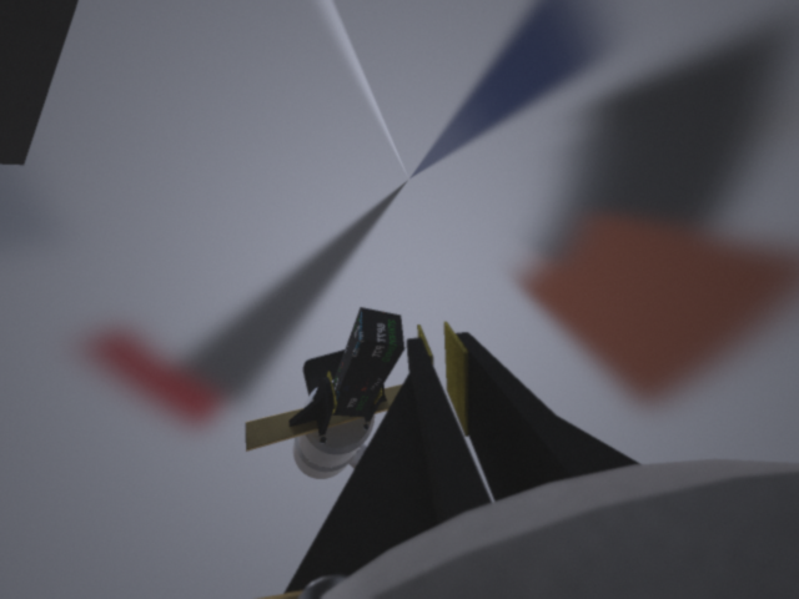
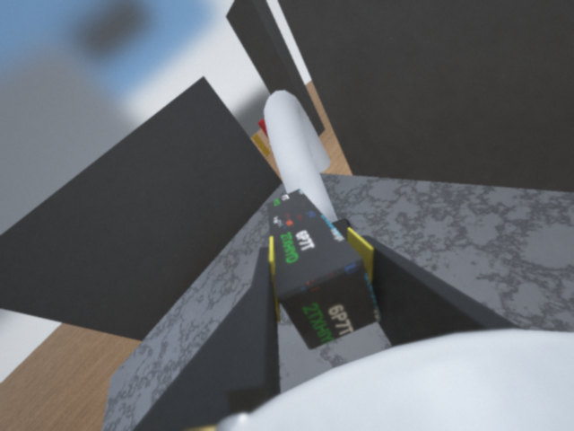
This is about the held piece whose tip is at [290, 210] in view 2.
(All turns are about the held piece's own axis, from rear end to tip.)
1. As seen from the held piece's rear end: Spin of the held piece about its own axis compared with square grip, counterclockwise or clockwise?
counterclockwise
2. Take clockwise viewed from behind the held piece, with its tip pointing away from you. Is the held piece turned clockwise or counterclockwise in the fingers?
counterclockwise
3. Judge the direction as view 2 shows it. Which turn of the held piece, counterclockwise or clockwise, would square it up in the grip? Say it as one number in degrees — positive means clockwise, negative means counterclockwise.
+19
